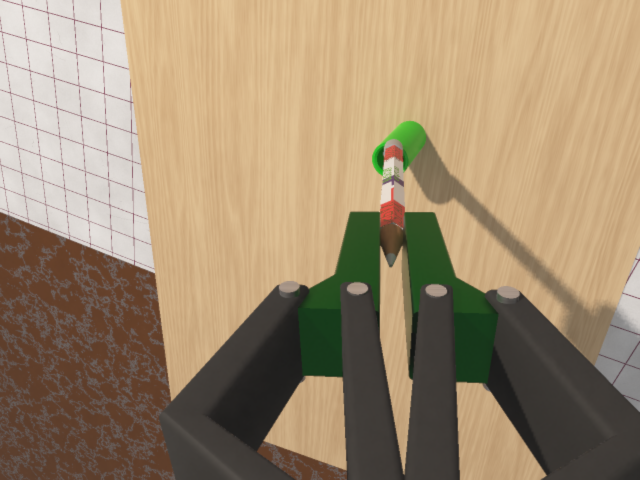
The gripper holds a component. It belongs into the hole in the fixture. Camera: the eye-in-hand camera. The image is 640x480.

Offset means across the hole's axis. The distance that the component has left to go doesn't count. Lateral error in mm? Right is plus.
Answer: 2.5 mm
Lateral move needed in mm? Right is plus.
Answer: -2.5 mm
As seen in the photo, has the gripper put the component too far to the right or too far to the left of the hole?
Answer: It has put it too far to the right.
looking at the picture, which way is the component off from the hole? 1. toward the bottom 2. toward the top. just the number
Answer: 2
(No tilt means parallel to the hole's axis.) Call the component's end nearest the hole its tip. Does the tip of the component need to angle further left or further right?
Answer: Further right
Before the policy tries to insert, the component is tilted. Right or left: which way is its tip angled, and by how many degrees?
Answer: Left, 13.7 degrees
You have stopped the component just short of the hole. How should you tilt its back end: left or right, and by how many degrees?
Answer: Left, 13.7°
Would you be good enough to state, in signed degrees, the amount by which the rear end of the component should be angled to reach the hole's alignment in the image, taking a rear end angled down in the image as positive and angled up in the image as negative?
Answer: +4.0°
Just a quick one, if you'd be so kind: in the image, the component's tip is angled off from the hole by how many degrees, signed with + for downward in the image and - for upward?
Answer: +4.0°
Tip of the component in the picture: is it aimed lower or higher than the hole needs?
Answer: lower
